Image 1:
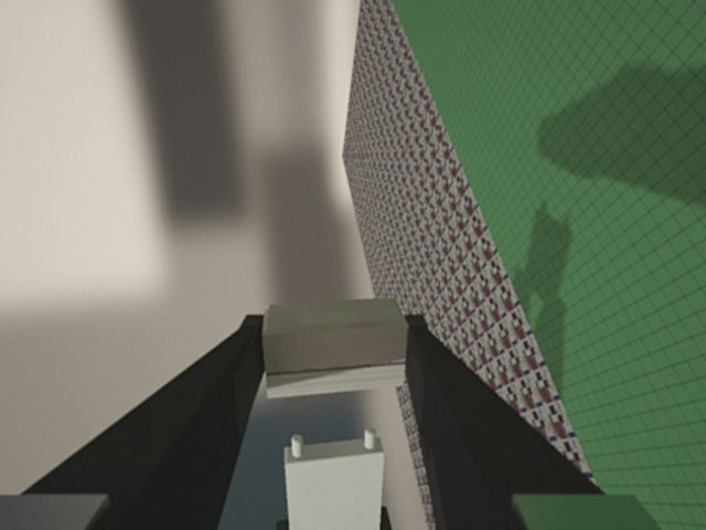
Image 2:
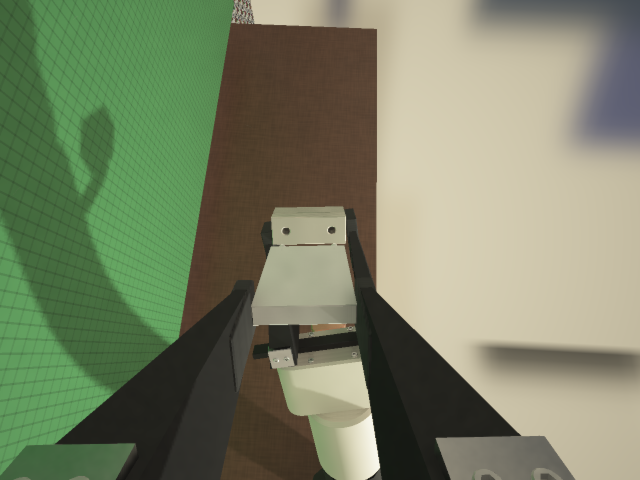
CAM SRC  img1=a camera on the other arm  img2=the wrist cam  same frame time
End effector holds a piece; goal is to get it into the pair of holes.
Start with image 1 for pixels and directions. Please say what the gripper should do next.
It's lined up and straight, so push it straight in.
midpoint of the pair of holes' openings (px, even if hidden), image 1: [334, 375]
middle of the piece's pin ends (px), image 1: [334, 433]
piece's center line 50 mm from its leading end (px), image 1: [334, 515]
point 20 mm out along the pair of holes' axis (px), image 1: [334, 415]
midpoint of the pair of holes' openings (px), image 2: [308, 230]
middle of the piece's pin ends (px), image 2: [308, 247]
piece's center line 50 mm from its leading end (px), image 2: [305, 286]
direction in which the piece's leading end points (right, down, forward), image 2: [0.00, -0.33, 0.94]
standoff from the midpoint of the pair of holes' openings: 29 mm
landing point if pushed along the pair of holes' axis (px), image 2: [309, 231]
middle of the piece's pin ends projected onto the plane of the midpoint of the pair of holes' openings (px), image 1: [334, 376]
